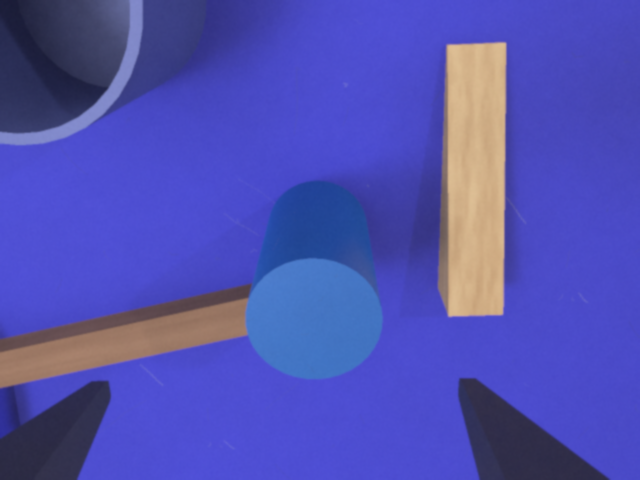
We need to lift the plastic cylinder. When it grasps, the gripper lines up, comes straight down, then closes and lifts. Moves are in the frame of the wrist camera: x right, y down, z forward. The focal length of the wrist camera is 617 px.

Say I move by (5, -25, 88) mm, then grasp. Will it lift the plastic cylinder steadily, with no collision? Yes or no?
No
